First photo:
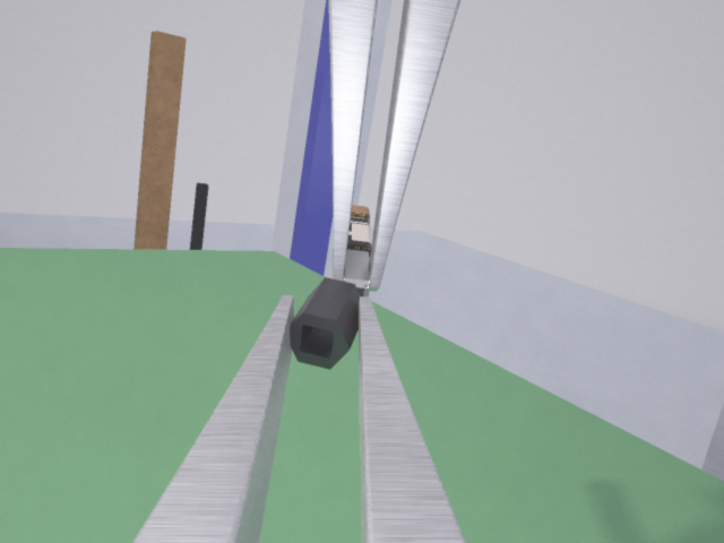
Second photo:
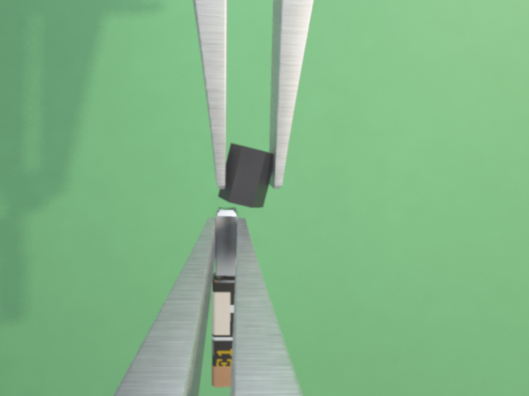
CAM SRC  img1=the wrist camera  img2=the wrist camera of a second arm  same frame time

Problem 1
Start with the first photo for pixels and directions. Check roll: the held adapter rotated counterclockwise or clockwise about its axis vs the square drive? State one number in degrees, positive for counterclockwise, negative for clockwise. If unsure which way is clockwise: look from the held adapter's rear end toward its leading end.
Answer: 0
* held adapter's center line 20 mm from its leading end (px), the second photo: [251, 158]
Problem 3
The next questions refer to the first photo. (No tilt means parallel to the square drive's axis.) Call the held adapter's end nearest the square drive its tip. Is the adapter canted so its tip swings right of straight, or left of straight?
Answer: Right
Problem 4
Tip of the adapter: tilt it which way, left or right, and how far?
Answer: 13° to the left
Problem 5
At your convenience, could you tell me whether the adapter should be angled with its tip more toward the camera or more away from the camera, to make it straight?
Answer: Away
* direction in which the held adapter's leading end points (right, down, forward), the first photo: [0.21, -0.43, 0.88]
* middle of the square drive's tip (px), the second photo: [227, 208]
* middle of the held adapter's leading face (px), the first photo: [337, 303]
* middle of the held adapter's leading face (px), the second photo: [240, 202]
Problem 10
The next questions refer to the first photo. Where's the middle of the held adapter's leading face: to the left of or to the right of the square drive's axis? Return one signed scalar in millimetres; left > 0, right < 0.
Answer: 6
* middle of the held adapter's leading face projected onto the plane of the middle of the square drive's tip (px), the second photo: [240, 207]
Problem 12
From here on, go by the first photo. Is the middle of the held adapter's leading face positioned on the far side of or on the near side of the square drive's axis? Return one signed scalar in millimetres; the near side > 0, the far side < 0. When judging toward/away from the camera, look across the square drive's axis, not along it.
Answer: -2
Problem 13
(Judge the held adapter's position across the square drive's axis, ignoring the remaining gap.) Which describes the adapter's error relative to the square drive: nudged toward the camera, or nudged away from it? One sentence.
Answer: It's nudged away from the camera.
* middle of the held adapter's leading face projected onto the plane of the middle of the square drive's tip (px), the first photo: [337, 300]
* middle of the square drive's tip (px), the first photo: [355, 294]
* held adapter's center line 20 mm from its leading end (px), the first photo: [320, 333]
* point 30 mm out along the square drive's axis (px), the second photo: [227, 139]
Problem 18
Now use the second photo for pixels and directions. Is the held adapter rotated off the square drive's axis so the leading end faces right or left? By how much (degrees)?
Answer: left, 13 degrees
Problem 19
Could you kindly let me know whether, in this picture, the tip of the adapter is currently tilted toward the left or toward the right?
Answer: The tip is tilted toward the left.
